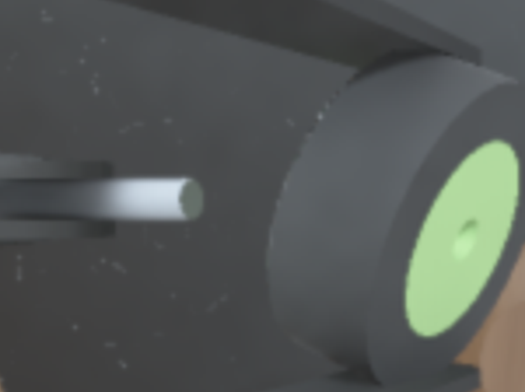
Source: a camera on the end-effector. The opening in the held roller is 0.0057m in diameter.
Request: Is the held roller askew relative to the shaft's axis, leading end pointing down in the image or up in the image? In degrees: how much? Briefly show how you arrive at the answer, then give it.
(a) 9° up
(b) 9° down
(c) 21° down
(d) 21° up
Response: Leading end at [369, 197]
10 mm back along its center line: [434, 226]
If it were straight, that would be at [441, 197]
The difference has a component of 28.6 px down in the image
At about 7.95 px/mm, that's 28.6 / 7.95 = 3.6 mm
Its back end leans asin(3.6 / 10) = 21° that way, so its leading end points up in the image
=> d
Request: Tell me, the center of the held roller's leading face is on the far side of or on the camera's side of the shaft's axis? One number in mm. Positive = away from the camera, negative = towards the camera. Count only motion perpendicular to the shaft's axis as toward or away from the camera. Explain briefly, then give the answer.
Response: Leading end at [369, 197], shaft at [191, 199]
Gap along the axis ≈ 24.4 mm
Pushed straight on, it lands at [207, 198]
Its miss has a component of 15.6 px away from the camera
Scale that way ≈ 4.45 px/mm
Offset = 15.6 / 4.45 = 3.5 mm
=> 3.5
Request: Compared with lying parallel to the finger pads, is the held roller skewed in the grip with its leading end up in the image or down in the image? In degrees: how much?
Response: Up, 21°
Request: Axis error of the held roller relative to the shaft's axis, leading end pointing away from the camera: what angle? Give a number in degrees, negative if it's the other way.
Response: 4
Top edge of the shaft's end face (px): [191, 179]
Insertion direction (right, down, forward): [-0.95, -0.01, 0.30]
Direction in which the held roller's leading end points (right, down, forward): [-0.87, -0.37, 0.34]
